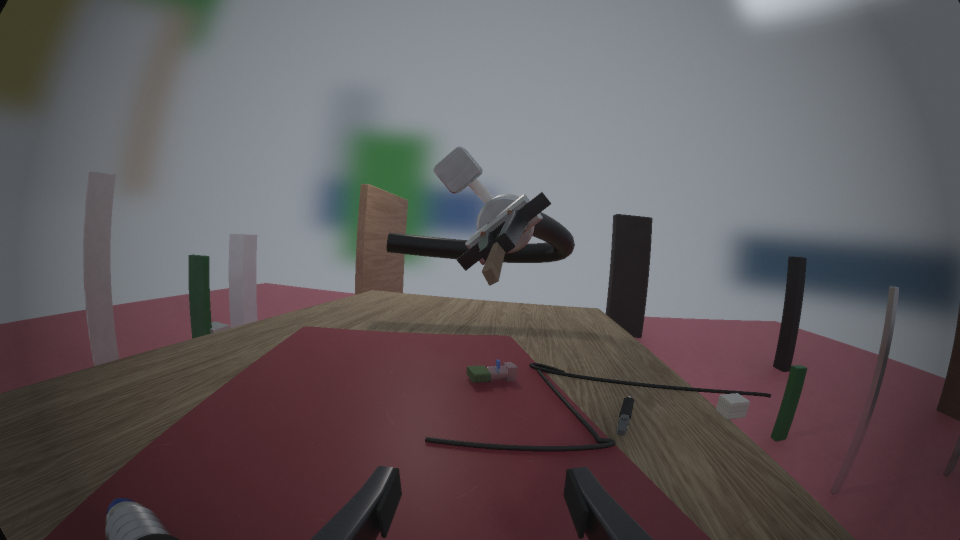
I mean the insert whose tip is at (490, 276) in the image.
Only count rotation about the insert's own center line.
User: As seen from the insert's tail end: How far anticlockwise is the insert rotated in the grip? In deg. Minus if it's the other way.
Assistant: 11

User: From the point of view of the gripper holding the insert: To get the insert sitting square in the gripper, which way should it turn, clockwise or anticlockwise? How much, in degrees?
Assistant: clockwise, 11°
